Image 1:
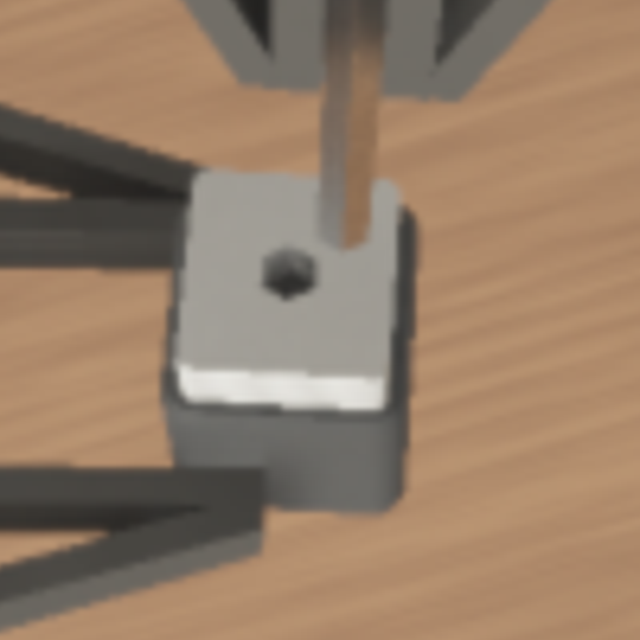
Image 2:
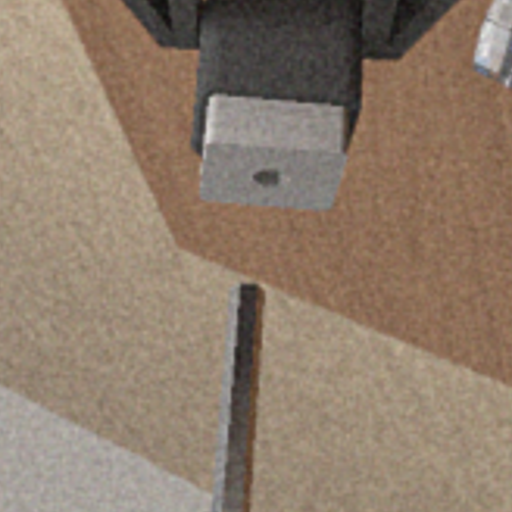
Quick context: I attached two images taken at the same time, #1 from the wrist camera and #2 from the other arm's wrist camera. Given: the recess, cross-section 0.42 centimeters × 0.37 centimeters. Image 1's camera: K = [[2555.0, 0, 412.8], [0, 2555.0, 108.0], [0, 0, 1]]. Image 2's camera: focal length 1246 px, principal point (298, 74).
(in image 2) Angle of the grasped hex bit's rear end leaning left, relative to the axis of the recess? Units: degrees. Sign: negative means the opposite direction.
0.9
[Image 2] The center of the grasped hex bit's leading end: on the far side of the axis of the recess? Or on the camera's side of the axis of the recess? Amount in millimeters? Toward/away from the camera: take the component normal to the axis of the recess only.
Far side, 3.7 mm
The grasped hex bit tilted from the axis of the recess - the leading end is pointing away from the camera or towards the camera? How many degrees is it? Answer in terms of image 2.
Towards, 1.8°
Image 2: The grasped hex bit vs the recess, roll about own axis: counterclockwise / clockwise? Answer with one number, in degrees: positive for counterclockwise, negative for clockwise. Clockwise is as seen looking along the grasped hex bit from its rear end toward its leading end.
-0.2
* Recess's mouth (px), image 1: (289, 272)
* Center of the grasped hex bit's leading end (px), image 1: (343, 227)
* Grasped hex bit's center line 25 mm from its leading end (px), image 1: (354, 40)
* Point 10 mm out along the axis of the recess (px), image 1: (285, 208)
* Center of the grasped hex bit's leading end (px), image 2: (247, 286)
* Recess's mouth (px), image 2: (270, 178)
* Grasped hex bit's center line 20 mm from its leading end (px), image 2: (232, 483)
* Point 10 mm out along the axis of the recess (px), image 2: (266, 265)
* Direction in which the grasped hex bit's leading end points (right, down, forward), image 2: [0.05, -0.87, 0.49]
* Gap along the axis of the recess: 11.0 mm
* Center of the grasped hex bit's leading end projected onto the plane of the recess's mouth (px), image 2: (253, 192)
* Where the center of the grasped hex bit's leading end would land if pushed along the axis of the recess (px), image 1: (344, 296)
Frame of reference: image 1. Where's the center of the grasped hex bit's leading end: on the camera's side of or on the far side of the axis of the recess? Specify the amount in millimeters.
Camera's side, 1.9 mm
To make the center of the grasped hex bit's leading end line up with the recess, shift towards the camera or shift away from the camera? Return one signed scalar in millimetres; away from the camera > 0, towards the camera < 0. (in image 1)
1.9
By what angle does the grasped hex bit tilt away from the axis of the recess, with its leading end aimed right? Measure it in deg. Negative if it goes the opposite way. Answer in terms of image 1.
-1.8
